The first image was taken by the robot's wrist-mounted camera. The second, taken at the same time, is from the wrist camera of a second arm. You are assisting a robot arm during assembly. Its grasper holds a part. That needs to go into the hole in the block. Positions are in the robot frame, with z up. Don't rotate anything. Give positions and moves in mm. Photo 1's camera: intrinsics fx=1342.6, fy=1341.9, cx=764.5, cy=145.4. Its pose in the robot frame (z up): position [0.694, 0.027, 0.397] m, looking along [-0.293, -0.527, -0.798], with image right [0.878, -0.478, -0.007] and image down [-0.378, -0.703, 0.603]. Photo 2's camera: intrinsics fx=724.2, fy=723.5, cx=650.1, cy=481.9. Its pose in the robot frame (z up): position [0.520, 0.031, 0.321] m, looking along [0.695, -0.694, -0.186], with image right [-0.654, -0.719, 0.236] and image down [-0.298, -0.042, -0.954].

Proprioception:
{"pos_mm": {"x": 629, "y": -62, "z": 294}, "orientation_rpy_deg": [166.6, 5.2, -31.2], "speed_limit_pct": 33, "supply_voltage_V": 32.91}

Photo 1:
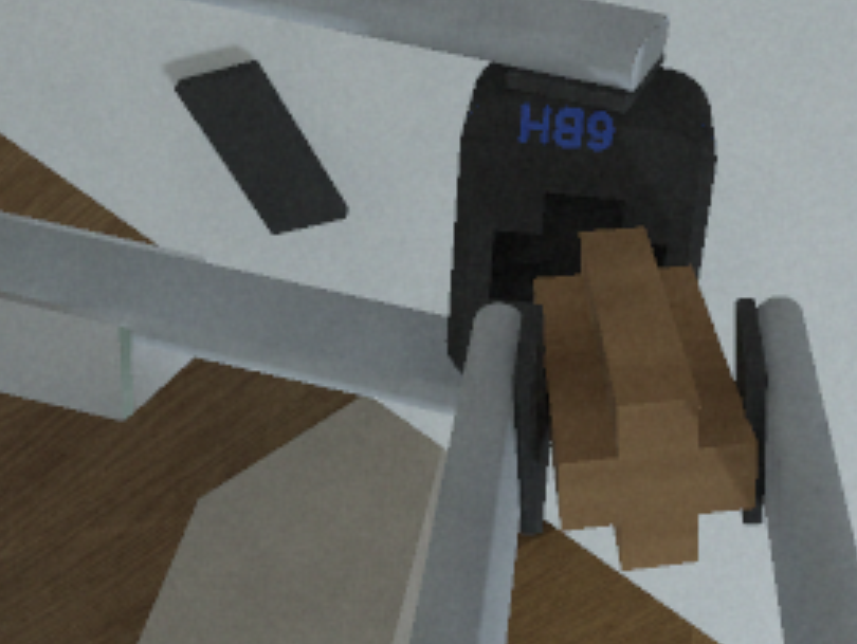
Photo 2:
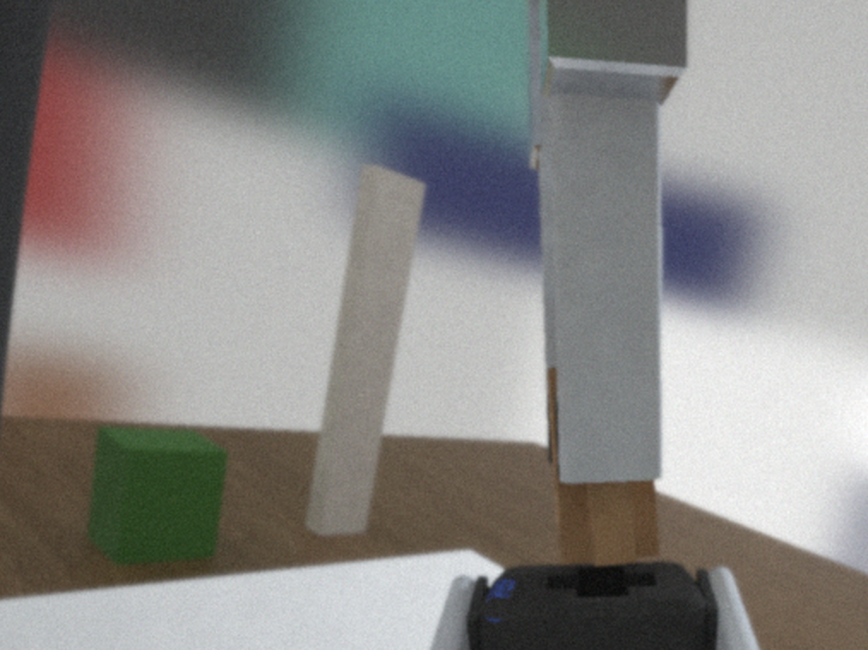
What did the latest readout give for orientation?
[166.6, 5.2, -31.2]
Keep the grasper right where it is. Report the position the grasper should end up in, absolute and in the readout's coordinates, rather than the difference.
{"x": 629, "y": -62, "z": 294}
